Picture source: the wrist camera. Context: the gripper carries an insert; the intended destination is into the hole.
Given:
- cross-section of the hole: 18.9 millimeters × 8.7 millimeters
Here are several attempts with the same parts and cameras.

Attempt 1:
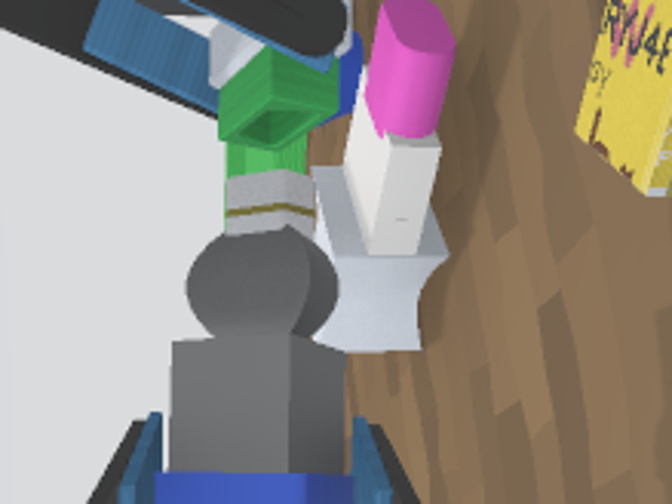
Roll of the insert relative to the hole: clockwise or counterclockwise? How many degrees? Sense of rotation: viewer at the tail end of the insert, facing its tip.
clockwise, 35.9 degrees
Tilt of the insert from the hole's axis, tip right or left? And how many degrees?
left, 0.2 degrees
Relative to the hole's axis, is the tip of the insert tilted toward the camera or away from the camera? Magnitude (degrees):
toward, 0.2 degrees
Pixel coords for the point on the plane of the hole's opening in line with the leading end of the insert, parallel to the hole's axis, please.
(265, 126)
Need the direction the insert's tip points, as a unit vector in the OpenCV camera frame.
[0.02, -0.99, 0.11]

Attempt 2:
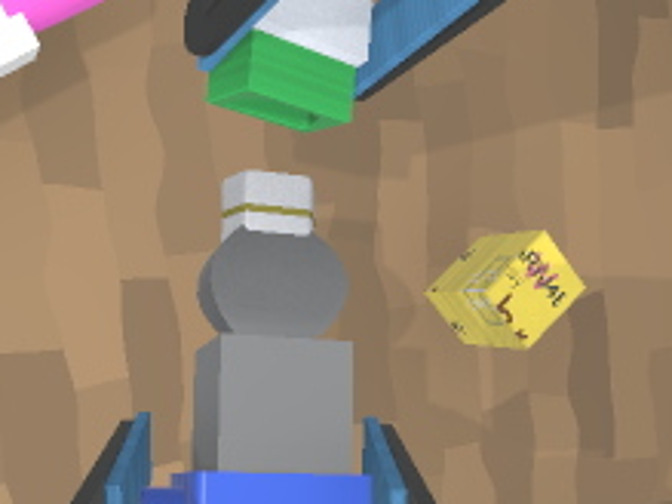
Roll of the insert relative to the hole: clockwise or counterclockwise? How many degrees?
counterclockwise, 21.6 degrees
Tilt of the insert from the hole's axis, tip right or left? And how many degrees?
left, 4.2 degrees
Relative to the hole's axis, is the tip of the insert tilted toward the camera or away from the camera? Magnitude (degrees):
away, 6.0 degrees
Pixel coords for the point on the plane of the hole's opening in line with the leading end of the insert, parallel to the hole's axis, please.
(279, 113)
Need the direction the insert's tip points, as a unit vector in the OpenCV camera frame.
[0.02, -0.99, 0.11]

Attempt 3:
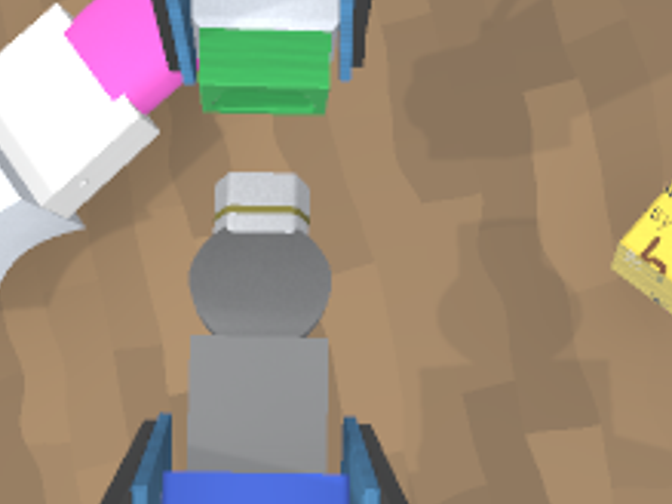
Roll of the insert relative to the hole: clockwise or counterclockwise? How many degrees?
0.0 degrees
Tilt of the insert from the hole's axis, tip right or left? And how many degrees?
0.0 degrees
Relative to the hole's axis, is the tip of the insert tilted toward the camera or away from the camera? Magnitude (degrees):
0.0 degrees
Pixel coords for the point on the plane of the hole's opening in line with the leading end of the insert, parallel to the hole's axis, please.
(264, 100)
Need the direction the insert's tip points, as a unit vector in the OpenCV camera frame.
[0.02, -0.99, 0.11]

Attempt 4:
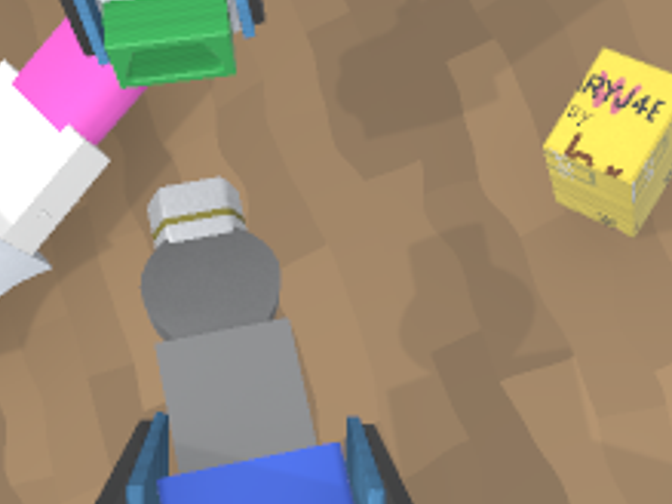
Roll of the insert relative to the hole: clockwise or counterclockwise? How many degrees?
clockwise, 4.9 degrees
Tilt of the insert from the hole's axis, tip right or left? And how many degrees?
left, 7.0 degrees
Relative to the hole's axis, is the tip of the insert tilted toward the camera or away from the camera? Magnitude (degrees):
toward, 5.2 degrees
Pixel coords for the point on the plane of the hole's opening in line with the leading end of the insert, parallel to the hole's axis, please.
(182, 70)
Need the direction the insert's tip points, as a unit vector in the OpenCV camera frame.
[-0.21, -0.96, 0.20]

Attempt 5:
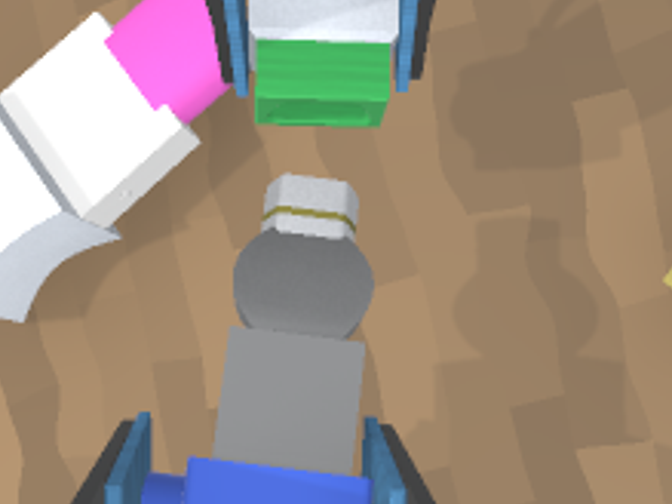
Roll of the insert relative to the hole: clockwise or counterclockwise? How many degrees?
clockwise, 0.2 degrees
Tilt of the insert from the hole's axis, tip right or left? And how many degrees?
right, 5.9 degrees
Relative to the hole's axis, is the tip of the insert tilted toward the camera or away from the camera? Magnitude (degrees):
away, 3.0 degrees
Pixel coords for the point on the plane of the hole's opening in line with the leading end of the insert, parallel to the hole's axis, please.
(315, 125)
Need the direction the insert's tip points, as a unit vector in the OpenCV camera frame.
[0.12, -0.98, 0.16]

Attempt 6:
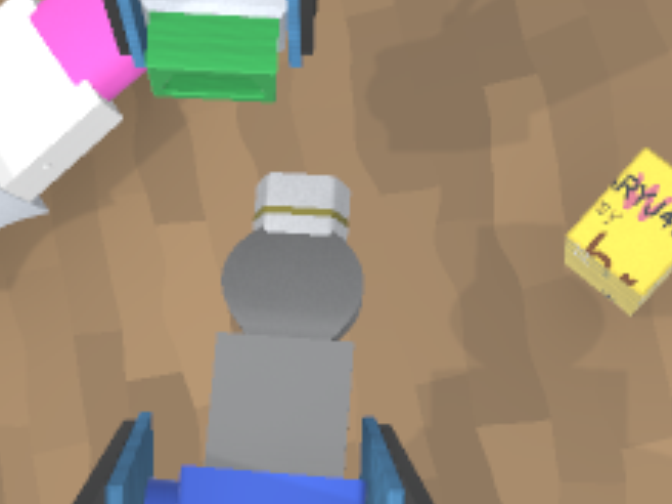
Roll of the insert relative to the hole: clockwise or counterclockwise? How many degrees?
counterclockwise, 5.3 degrees
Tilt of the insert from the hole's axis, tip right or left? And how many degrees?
right, 2.5 degrees
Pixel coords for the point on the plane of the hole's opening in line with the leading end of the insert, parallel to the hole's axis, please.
(306, 89)
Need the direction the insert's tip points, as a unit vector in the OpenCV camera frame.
[0.08, -0.99, 0.11]
